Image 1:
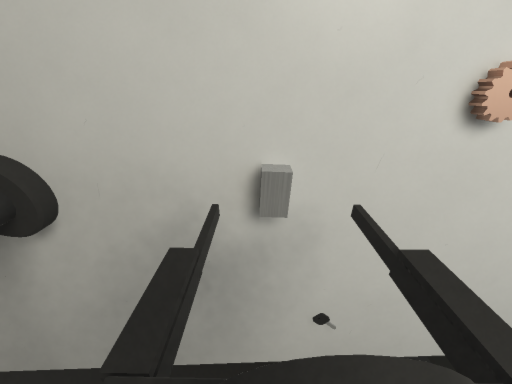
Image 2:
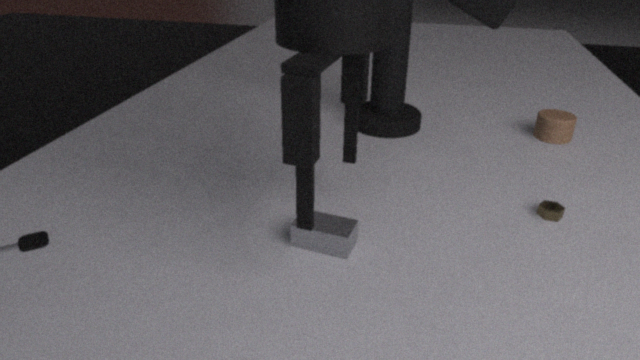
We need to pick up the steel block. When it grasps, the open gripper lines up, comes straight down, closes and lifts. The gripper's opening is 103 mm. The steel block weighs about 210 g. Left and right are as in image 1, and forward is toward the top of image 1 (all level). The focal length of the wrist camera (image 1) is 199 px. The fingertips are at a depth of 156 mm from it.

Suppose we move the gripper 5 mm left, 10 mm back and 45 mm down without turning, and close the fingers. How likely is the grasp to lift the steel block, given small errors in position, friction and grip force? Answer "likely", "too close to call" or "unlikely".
likely
